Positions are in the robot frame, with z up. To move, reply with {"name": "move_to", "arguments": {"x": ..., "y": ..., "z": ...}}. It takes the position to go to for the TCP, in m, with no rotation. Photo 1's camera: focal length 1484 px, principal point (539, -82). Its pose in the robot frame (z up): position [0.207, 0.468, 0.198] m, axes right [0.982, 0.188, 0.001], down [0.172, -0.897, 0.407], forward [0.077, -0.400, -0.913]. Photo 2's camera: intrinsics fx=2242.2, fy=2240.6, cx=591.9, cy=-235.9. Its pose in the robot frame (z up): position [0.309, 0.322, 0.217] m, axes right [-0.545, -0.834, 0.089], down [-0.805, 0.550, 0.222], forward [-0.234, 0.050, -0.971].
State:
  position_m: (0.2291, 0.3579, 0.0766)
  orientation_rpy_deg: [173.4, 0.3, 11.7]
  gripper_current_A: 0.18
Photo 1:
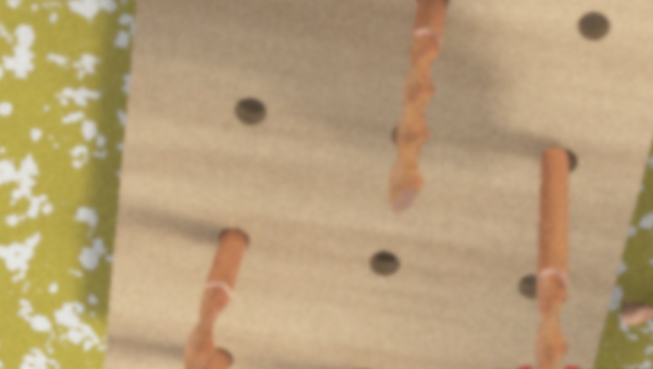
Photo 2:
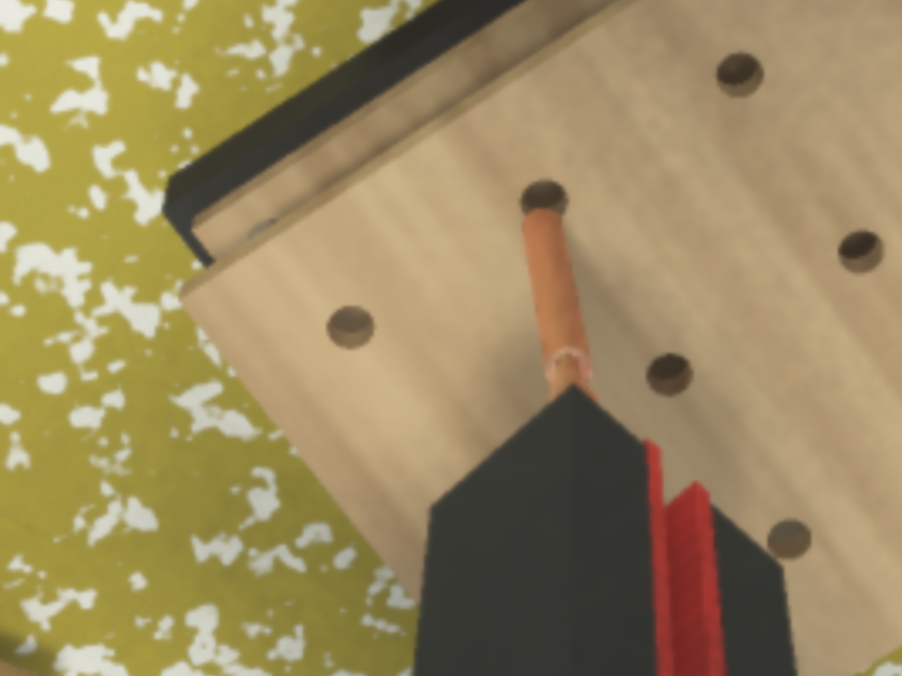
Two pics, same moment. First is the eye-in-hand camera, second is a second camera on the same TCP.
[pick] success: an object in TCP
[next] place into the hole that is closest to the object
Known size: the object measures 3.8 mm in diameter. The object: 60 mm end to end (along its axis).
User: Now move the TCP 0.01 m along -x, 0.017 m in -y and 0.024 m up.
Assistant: {"name": "move_to", "arguments": {"x": 0.2191, "y": 0.3409, "z": 0.1006}}
